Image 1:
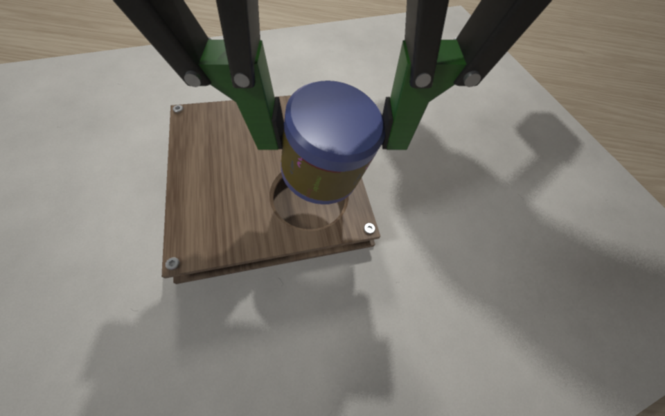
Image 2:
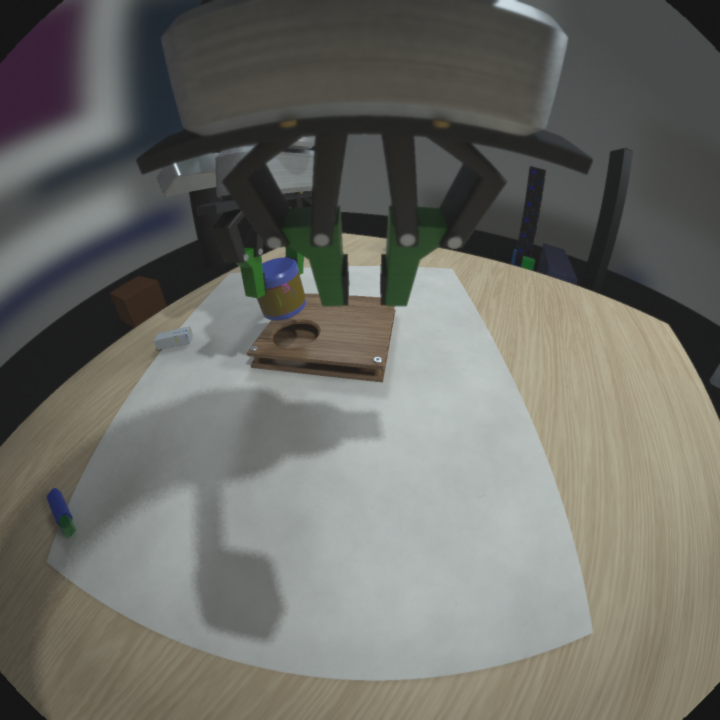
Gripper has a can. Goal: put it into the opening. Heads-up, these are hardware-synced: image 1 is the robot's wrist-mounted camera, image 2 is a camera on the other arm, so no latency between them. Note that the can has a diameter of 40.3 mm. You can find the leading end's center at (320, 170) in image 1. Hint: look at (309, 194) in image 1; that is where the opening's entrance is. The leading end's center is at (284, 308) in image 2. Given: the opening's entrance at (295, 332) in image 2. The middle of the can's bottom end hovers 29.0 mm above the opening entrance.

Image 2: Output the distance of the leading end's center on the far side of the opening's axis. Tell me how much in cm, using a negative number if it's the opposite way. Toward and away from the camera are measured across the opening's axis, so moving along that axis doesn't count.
-0.25

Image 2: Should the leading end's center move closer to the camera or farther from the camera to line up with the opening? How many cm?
Farther, 0.25 cm

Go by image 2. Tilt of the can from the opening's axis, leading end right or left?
Right

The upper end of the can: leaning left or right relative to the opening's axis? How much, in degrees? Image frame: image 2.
Left, 7°

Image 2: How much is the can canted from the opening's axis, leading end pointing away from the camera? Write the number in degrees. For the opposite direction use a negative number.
+4

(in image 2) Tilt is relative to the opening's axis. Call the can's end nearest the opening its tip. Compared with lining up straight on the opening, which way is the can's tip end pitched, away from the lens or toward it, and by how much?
Away from the lens, 4°
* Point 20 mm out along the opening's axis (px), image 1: (310, 176)
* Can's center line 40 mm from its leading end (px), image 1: (337, 116)
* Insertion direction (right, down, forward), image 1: [-0.09, 0.46, 0.88]
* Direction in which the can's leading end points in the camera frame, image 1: [-0.21, 0.40, 0.89]
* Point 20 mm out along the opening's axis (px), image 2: (291, 314)
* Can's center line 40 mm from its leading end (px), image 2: (272, 268)
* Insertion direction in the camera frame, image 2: [0.01, 0.76, 0.65]
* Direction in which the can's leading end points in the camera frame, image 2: [0.11, 0.69, 0.71]
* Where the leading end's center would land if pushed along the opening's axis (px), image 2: (290, 335)
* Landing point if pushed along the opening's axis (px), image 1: (317, 198)
